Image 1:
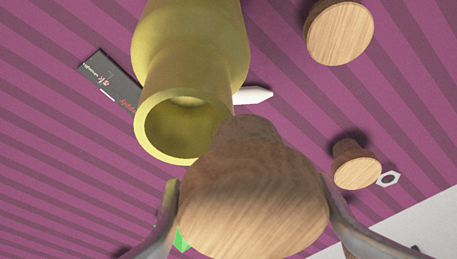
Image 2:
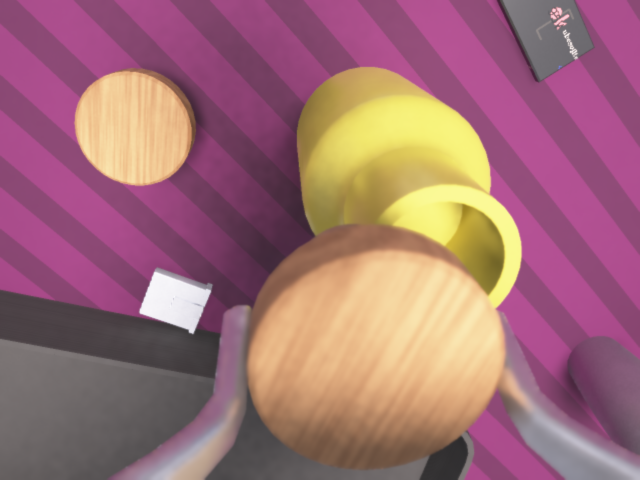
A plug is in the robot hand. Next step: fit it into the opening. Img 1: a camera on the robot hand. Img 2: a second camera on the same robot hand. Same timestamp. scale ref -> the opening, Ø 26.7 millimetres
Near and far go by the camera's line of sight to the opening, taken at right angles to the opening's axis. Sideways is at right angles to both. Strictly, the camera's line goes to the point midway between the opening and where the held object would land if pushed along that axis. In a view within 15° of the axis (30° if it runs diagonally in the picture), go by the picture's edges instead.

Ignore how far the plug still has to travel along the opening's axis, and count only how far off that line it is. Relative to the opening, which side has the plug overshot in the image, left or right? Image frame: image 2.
Left

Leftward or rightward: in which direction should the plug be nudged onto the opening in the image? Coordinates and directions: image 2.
Rightward

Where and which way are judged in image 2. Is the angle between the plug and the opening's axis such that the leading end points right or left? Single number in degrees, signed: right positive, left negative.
-1

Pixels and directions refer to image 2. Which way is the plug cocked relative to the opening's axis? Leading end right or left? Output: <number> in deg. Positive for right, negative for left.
-1

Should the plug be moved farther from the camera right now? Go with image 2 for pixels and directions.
Yes
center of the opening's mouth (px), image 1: (185, 130)
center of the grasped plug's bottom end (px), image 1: (245, 140)
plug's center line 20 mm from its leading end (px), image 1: (249, 189)
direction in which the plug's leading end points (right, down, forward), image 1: [-0.02, -0.64, 0.77]
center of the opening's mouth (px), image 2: (440, 263)
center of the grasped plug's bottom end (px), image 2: (349, 275)
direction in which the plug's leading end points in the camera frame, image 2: [-0.09, -0.38, 0.92]
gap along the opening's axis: 5.9 mm
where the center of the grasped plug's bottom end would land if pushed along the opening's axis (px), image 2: (346, 262)
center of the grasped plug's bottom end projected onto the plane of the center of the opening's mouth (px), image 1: (243, 128)
